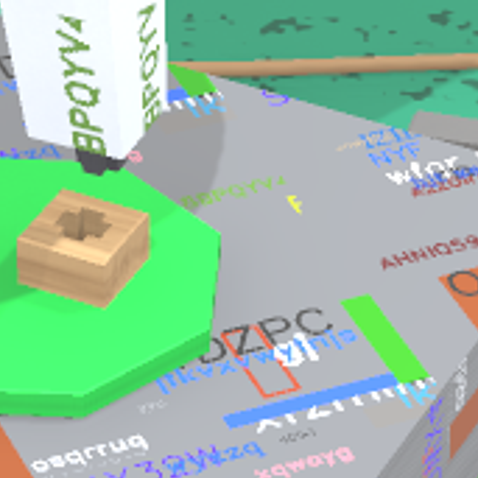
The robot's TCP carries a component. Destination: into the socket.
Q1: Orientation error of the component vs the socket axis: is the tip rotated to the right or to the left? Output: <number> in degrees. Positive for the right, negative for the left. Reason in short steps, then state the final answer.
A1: Tip at (102, 161)
20 mm back along its center line: (88, 41)
If it were straight, that would be at (98, 38)
The difference has a component of 10.4 px to the left
At about 7.5 px/mm, that's 10.4 / 7.5 = 1.4 mm
Its top leans asin(1.4 / 20) = 4° that way, so its tip points to the right
So: 4

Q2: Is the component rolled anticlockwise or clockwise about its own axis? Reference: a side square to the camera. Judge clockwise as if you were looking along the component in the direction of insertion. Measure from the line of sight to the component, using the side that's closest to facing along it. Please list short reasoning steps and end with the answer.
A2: Across its tip, its midline runs from (81, 156) to (123, 167)
Square to the camera, that would run from (79, 164) to (126, 159)
So it's rolled about 31° clockwise
So: clockwise

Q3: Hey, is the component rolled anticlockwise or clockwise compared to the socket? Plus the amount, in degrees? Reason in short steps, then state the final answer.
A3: Across its tip, its midline runs from (81, 156) to (123, 167)
Matched to the socket, that would run from (81, 156) to (123, 167)
So it's rolled about 0°
So: 0 deg
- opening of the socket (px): (82, 224)
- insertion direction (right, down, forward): [-0.05, 0.74, 0.67]
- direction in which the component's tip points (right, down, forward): [0.01, 0.73, 0.69]
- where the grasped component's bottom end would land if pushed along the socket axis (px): (104, 230)
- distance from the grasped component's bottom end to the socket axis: 3.4 mm
